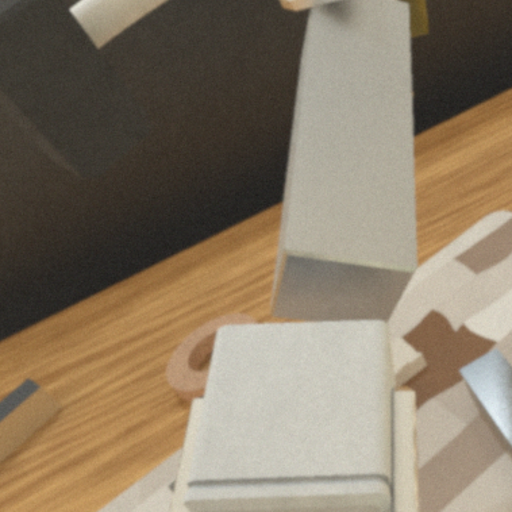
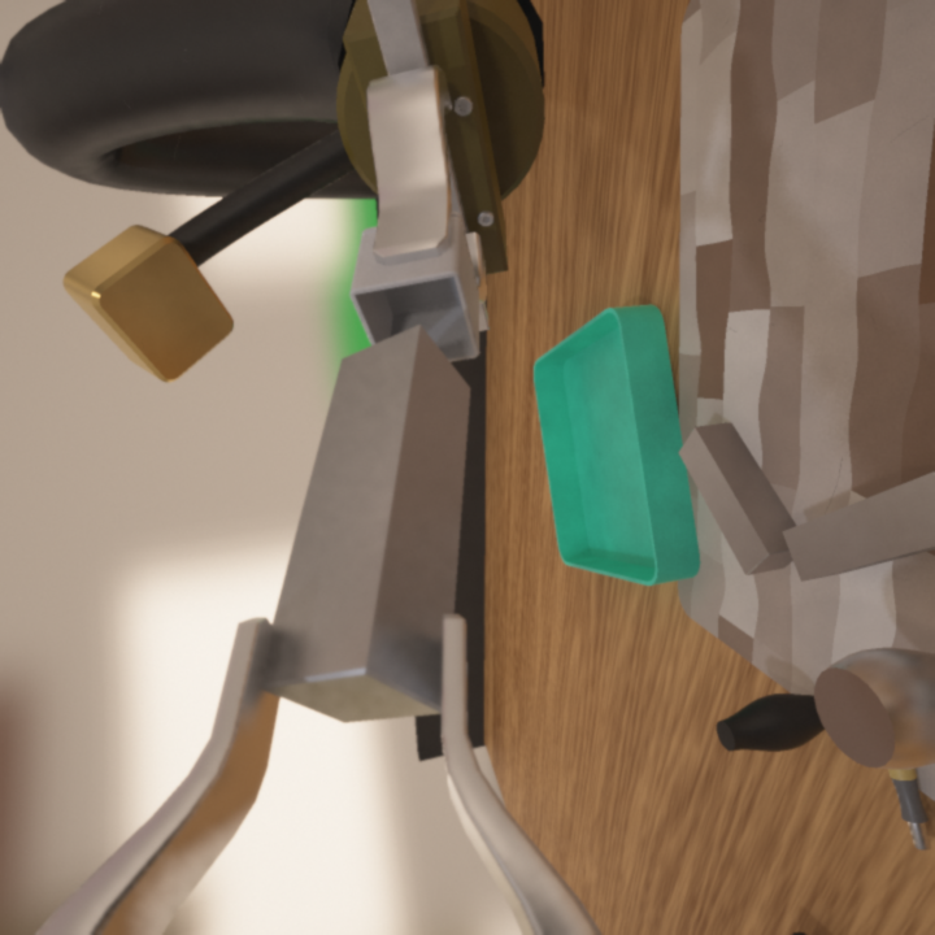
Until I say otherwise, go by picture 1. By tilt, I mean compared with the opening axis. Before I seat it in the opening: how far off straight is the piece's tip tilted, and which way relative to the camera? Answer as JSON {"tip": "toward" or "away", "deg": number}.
{"tip": "away", "deg": 3}

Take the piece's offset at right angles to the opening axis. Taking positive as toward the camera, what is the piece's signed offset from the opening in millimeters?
+3.3 mm

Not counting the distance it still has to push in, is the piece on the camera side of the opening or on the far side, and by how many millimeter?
On the camera side, 3.3 mm.

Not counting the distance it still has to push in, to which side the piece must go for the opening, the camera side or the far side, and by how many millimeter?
To the far side, 3.3 mm.

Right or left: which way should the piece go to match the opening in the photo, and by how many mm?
Left, 3.2 mm
